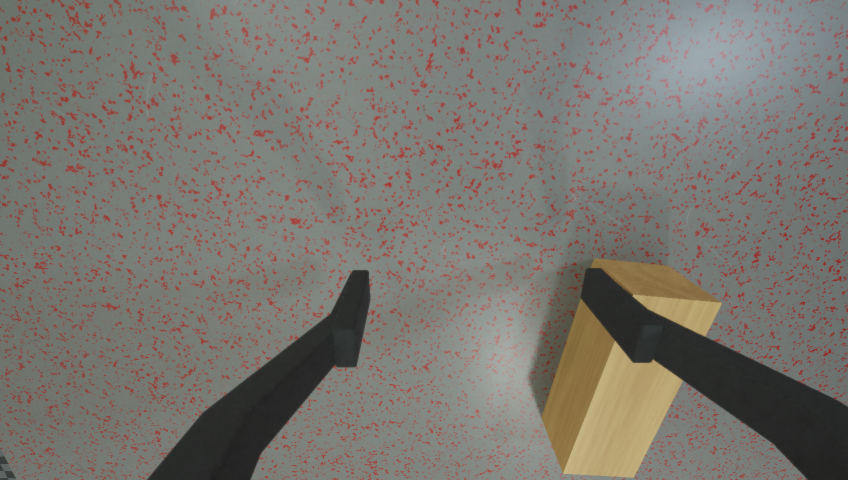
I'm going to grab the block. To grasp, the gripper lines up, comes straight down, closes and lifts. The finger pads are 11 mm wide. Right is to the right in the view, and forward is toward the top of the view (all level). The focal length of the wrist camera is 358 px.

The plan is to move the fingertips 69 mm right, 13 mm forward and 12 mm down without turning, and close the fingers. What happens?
The fingers miss it, and close on air.

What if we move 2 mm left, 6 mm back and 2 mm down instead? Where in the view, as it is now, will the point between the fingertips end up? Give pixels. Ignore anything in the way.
(470, 294)

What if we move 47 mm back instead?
(470, 377)

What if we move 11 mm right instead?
(504, 283)

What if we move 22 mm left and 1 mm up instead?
(421, 286)

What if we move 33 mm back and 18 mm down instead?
(467, 325)

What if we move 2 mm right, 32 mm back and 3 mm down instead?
(476, 345)
